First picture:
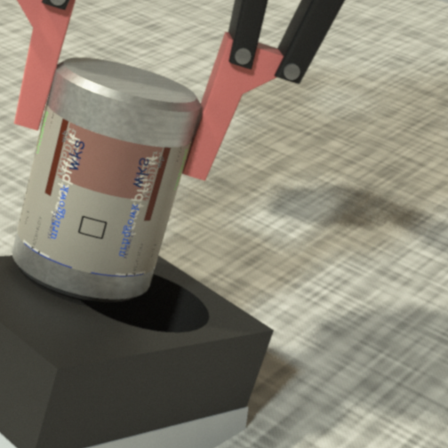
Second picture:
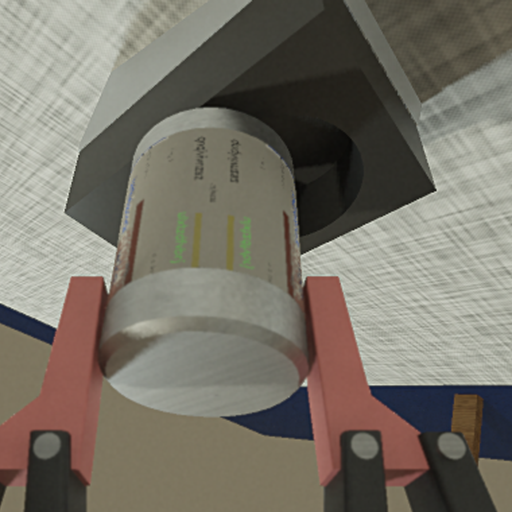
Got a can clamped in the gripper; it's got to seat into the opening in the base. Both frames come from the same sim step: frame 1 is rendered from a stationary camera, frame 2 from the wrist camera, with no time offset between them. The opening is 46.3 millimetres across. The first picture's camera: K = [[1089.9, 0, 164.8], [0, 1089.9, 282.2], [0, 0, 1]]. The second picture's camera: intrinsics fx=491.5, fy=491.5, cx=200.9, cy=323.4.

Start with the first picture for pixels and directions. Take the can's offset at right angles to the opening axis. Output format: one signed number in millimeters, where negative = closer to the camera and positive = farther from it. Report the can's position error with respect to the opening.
2.6
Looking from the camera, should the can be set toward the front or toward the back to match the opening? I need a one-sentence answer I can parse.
It should be set toward the front.
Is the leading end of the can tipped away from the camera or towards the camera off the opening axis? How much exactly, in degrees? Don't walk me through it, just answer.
0°
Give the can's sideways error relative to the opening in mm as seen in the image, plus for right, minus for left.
-19.7 mm
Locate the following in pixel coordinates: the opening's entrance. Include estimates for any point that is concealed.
(138, 296)
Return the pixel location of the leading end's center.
(80, 272)
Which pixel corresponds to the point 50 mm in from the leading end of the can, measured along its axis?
(119, 121)
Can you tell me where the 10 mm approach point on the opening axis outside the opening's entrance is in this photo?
(147, 268)
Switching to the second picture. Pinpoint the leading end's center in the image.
(212, 175)
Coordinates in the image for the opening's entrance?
(279, 186)
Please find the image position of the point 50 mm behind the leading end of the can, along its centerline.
(204, 328)
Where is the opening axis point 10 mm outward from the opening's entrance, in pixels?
(281, 211)
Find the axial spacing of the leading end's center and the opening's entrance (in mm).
1.4 mm
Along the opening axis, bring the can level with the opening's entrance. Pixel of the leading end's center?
(212, 171)
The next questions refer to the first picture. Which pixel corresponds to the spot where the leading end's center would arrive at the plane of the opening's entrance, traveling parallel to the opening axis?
(79, 276)
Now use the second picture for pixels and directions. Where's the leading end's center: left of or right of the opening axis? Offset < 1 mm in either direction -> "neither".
Left
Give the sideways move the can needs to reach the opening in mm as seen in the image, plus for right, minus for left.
+18.8 mm
